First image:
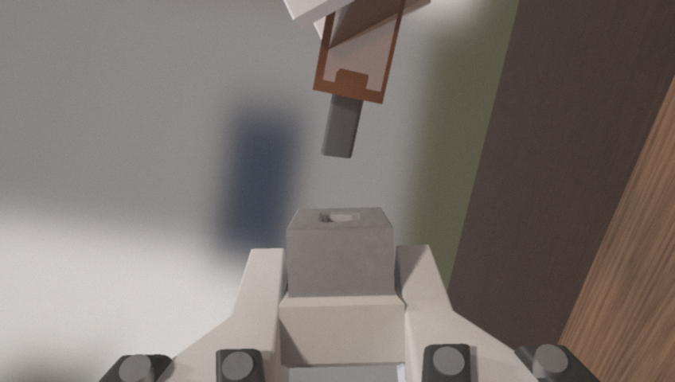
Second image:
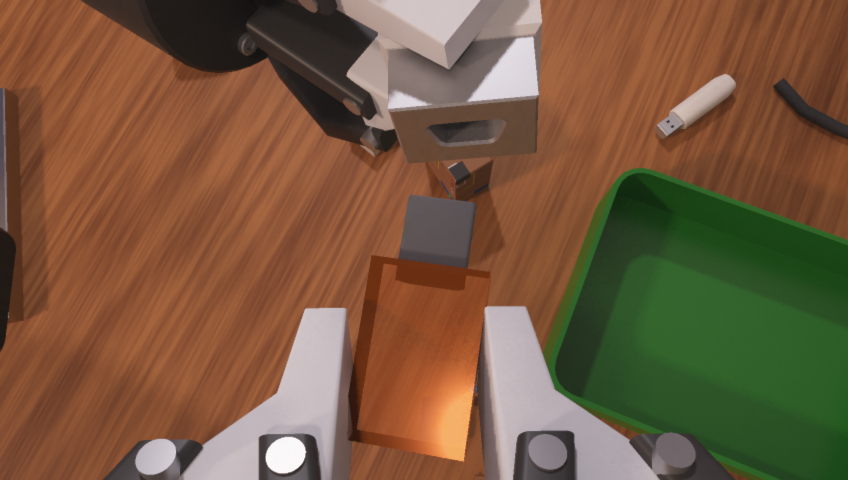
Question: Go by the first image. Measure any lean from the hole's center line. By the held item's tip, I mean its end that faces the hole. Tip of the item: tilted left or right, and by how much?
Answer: Left by 13°
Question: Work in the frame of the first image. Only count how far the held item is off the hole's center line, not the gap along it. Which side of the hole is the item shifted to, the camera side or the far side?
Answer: The camera side, 4 mm.
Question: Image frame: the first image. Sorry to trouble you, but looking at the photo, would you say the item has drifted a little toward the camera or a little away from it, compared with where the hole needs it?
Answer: toward
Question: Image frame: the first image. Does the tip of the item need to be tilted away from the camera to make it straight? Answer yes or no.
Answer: no
